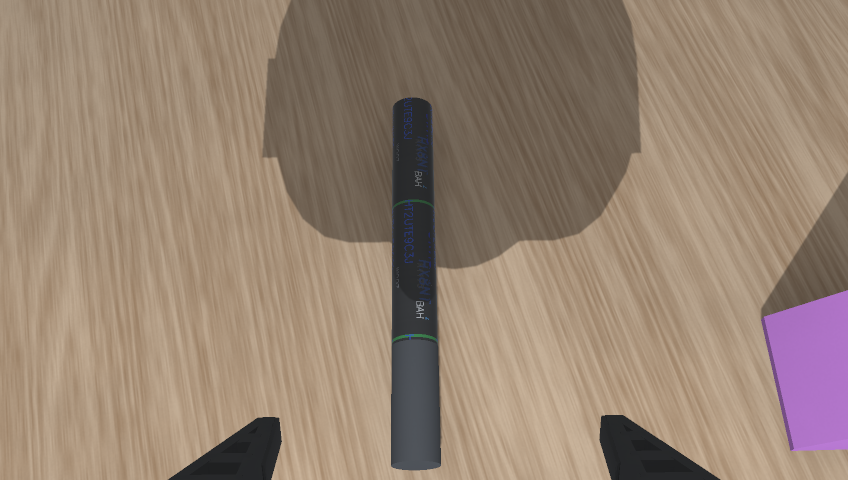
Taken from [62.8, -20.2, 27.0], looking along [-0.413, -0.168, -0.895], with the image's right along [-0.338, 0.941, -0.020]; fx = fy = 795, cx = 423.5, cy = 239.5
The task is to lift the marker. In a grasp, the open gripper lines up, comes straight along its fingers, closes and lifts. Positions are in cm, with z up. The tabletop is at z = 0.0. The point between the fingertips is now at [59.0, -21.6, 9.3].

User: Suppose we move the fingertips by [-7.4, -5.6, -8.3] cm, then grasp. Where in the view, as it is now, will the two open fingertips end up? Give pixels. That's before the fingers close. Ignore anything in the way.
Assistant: [266, 239] and [460, 237]

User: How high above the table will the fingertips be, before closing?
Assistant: 1.1 cm

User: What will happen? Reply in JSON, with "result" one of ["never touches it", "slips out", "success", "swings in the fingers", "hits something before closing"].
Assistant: {"result": "success"}

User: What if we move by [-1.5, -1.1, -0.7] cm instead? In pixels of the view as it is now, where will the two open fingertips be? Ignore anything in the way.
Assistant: [269, 362] and [564, 360]

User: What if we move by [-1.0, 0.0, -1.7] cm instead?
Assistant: [310, 406] and [597, 404]
